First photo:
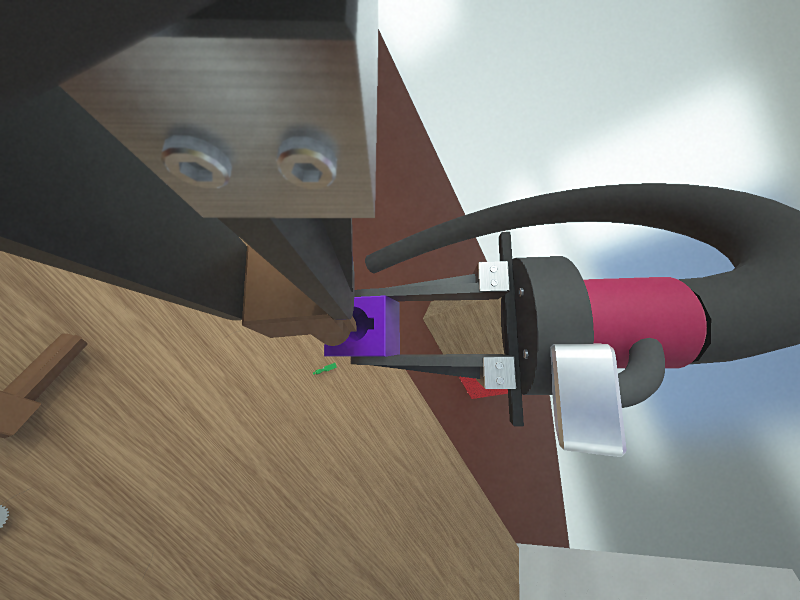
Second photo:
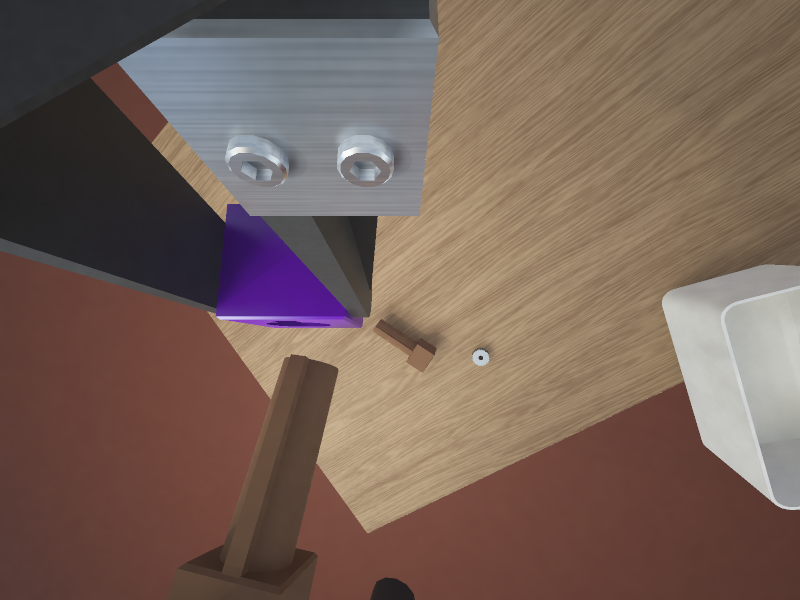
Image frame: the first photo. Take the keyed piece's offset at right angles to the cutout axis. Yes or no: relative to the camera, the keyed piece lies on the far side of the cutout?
Yes
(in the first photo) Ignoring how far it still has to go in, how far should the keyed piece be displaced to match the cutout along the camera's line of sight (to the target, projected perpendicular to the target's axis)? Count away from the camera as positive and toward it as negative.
-4.9 mm
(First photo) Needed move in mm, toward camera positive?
4.9 mm
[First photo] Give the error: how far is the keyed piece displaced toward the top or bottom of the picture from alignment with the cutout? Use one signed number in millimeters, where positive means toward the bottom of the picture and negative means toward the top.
+4.1 mm
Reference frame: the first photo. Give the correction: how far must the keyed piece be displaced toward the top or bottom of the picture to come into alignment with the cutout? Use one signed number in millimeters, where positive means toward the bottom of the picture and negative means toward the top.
-4.1 mm
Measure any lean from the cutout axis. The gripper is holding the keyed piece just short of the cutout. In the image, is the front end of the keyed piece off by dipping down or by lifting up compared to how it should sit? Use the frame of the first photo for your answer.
down
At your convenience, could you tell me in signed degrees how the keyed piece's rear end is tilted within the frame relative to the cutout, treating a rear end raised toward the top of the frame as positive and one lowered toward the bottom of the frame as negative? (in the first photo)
+11°
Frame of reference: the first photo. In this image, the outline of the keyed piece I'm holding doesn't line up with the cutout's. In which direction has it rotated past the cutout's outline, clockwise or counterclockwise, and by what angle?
Counterclockwise, 6°.
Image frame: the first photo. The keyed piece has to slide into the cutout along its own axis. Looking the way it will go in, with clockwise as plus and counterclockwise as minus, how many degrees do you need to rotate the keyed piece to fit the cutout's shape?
+6°
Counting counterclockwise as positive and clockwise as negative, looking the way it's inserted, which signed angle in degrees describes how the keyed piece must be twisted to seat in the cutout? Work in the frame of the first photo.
-6°
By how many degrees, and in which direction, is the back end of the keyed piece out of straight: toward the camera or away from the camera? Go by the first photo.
15°, toward the camera
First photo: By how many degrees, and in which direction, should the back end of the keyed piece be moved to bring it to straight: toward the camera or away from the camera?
15°, away from the camera
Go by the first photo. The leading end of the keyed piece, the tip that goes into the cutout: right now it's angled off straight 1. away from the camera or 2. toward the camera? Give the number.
1
